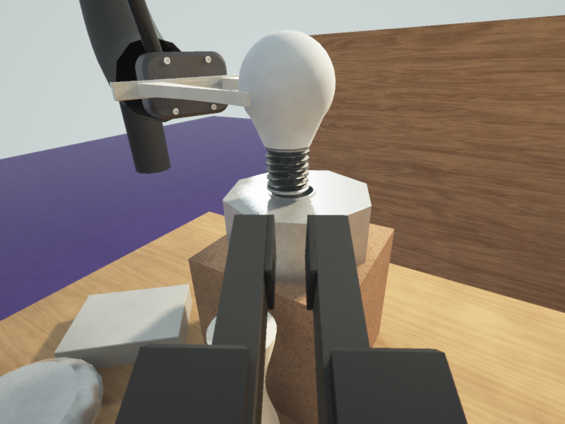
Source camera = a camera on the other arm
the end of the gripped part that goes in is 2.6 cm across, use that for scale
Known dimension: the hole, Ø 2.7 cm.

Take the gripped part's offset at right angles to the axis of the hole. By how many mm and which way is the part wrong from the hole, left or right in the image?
2.5 mm left

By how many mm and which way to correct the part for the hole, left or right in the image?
2.5 mm right

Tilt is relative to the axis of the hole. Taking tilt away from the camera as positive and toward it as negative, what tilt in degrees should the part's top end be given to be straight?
-2°

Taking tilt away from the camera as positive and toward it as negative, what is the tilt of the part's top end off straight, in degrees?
+2°

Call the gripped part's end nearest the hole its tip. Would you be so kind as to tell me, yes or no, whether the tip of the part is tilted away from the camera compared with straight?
No

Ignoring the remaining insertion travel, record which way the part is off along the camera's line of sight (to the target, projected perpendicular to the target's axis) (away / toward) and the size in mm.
Toward, 6.8 mm
